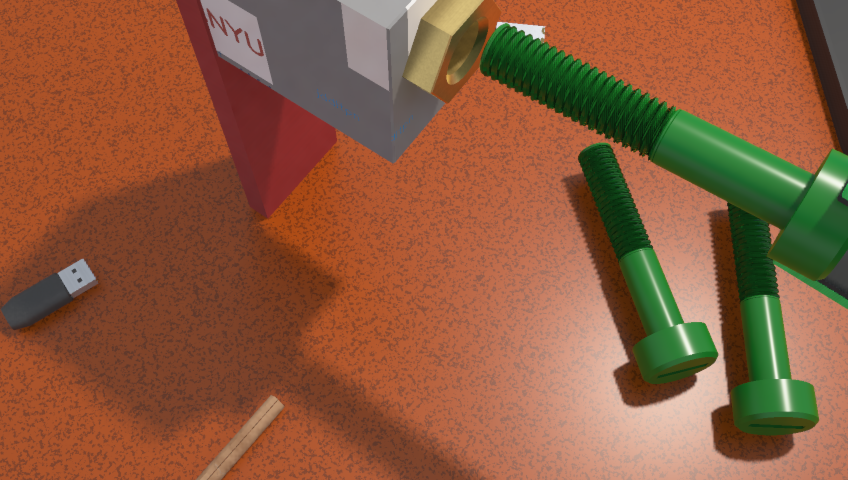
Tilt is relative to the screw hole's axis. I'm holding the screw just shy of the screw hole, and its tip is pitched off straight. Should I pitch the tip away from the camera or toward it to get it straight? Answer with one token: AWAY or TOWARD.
TOWARD

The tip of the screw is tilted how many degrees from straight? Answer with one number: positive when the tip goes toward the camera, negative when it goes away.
-2°

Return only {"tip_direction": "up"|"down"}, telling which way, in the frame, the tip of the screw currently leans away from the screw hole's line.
{"tip_direction": "down"}

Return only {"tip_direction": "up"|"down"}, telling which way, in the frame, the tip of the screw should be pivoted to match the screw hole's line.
{"tip_direction": "up"}

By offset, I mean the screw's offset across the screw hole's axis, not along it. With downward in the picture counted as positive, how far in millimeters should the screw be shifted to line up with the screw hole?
+4 mm

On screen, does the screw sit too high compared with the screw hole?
Yes

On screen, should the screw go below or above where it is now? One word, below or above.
below

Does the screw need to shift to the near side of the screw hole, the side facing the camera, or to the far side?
near
